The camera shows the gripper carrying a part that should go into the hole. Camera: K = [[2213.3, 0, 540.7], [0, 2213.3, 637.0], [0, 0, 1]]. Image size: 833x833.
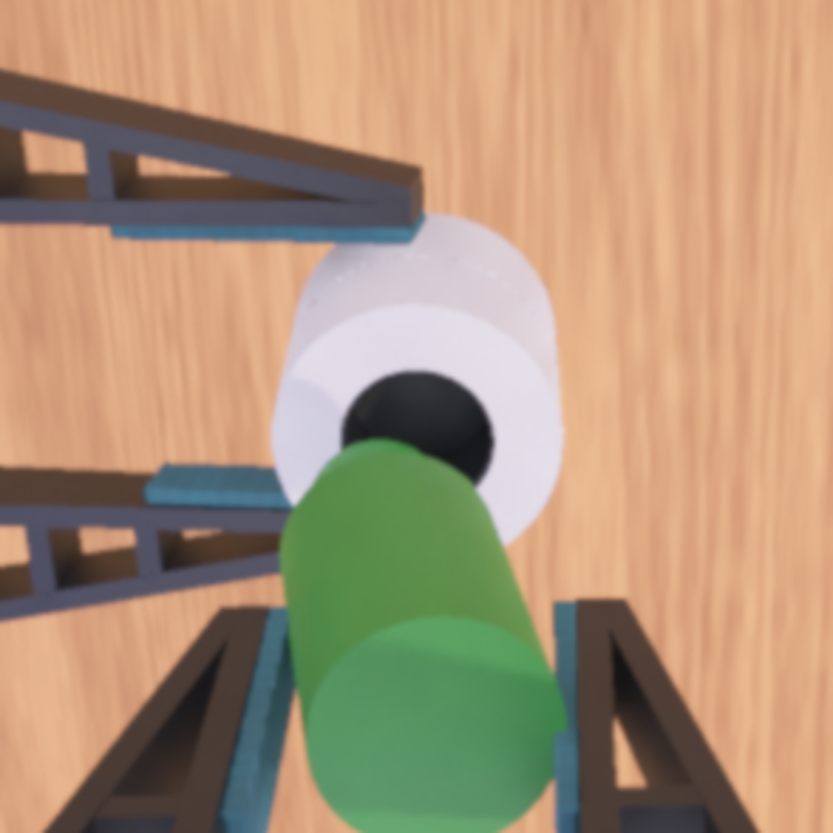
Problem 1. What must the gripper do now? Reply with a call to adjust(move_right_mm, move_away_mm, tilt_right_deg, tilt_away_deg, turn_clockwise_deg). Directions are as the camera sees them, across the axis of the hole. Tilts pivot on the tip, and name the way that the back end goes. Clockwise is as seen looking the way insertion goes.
adjust(2.8, -1.5, -8, 5, 0)
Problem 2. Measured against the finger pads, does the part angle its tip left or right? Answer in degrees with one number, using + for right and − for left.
-9
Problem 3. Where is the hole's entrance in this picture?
(417, 442)
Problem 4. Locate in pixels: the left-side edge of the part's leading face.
(310, 500)
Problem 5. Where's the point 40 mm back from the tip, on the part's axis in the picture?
(434, 728)
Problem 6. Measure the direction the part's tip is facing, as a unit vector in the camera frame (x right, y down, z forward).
[-0.16, -0.41, 0.90]
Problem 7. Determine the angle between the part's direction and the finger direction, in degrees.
10°
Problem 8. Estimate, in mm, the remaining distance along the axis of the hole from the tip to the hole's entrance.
9.4 mm
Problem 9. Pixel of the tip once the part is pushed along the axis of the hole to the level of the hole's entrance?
(381, 455)
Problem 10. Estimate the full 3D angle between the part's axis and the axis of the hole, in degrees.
9°
